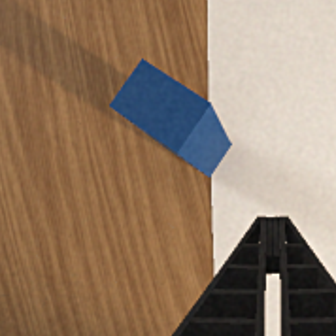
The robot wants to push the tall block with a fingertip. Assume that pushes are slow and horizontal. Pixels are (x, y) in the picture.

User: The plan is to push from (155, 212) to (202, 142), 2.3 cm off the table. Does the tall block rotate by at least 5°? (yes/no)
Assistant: yes
